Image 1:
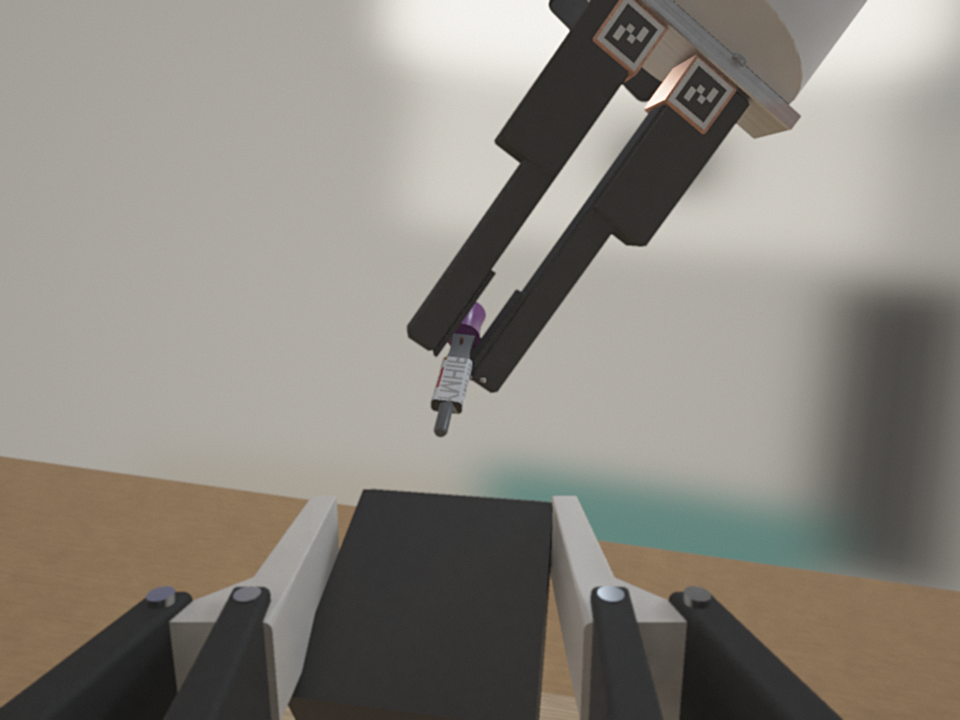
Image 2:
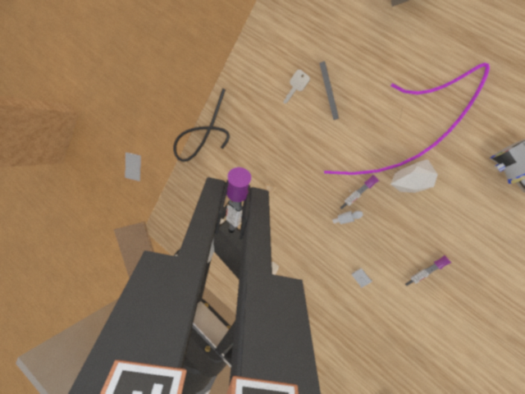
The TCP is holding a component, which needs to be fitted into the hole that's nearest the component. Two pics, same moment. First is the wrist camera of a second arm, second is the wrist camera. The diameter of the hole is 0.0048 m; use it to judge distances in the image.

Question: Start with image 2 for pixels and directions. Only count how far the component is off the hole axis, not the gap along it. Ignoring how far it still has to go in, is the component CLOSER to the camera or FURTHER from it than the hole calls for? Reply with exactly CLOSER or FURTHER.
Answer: CLOSER

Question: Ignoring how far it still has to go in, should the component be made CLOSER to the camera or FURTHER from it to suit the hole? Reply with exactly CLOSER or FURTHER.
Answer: FURTHER

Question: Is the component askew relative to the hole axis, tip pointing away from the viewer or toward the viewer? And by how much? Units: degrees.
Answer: Toward, 1.1°

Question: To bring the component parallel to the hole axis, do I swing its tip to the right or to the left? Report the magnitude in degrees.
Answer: Left, 1.4°
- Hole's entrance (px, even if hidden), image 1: (407, 506)
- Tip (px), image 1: (440, 433)
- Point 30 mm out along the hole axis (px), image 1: (431, 428)
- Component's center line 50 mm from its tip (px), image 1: (464, 333)
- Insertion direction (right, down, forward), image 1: [-0.15, 0.60, -0.78]
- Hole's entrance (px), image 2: (231, 230)
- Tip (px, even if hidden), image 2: (232, 228)
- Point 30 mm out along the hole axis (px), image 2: (234, 213)
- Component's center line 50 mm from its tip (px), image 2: (237, 189)
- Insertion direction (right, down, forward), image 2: [-0.17, 0.48, 0.86]
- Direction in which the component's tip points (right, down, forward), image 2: [-0.15, 0.50, 0.85]
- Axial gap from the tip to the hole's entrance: 22.2 mm
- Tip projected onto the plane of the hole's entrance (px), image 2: (229, 239)
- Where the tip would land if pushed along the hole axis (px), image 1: (422, 492)
